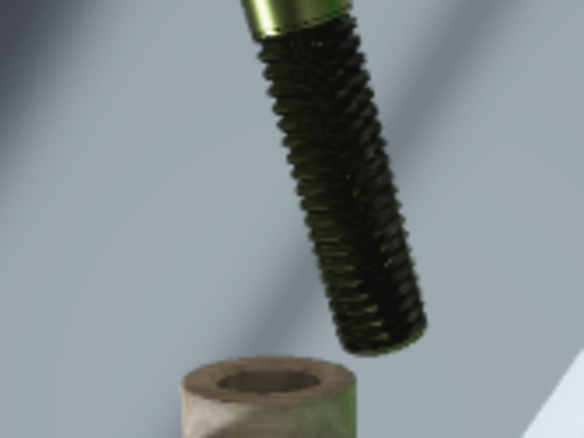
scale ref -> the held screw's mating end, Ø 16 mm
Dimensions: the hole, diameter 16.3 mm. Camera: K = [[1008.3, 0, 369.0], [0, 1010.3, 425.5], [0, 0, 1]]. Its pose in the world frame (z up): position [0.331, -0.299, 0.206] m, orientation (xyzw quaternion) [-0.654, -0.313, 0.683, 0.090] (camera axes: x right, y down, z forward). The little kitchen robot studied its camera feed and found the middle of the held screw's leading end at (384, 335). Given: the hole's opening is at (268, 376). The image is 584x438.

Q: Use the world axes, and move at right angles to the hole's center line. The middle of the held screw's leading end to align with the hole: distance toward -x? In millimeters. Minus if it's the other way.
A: -19.6

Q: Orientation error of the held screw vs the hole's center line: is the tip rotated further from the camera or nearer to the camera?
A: further

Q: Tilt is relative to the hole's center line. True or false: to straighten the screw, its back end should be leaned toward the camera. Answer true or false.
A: false

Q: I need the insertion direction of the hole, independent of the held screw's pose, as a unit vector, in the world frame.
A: [-0.02, -0.85, -0.53]

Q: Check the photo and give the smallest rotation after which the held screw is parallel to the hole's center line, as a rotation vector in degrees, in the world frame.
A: [-12, -8, 13]

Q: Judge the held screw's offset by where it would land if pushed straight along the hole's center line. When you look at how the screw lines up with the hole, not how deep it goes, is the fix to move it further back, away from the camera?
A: No

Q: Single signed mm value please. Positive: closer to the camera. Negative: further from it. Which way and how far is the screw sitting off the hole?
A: -16.7

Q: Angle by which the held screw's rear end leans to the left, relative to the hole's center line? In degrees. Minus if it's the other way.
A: +14

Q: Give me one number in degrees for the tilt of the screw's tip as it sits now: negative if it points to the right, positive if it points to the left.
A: -14°
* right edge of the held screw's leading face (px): (425, 325)
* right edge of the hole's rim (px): (321, 376)
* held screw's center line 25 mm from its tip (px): (348, 196)
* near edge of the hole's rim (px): (265, 391)
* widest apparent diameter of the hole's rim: 105 px
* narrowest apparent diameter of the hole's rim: 28 px
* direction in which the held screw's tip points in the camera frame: [0.24, 0.83, 0.51]
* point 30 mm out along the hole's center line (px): (262, 177)
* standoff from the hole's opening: 2.5 mm
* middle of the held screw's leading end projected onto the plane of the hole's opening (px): (384, 349)
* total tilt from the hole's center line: 19 deg
